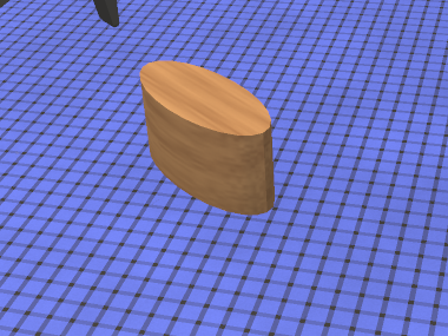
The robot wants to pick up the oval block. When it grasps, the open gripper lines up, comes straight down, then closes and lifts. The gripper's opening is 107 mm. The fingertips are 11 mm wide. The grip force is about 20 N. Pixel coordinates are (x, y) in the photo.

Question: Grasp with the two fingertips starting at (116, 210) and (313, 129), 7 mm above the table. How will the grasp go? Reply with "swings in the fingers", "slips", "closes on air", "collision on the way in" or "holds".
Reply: holds
